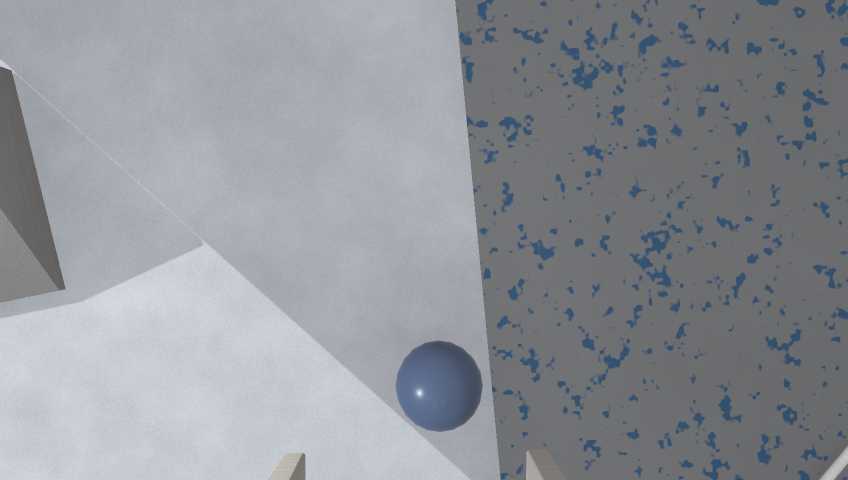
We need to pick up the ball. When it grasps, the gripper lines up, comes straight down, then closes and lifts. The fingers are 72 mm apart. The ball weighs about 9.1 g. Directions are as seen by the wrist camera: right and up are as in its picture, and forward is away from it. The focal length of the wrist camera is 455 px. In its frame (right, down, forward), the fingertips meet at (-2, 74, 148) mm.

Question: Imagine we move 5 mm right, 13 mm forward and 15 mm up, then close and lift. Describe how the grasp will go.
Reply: It's held firmly, and lifts cleanly.

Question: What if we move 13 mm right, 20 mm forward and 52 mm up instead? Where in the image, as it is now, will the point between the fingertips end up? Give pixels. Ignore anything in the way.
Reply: (453, 299)

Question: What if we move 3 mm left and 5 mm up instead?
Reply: (408, 453)

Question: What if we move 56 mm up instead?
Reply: (416, 296)

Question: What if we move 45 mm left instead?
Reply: (279, 467)
